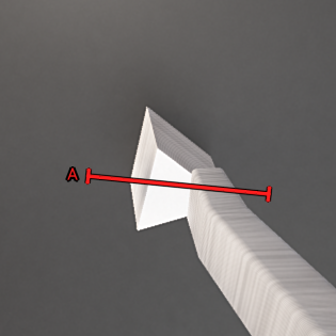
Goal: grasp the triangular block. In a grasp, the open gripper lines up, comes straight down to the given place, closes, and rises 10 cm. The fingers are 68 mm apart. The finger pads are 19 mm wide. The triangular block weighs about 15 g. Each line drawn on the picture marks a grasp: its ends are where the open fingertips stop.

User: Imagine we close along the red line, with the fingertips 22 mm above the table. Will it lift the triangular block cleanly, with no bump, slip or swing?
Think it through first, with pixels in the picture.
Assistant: Open fingertips: [88, 176] and [268, 194]
Way in: clear.
The fingers overlap it by 6 mm from their tips.
Width at the pads: 30 mm
Once gripped, the pads press on it head-on.
Weight: about 15 g
Center of mass: [168, 170], 3 mm horizontally from the middle of where it's gripped
The pads can hold that.
Answer: Yes
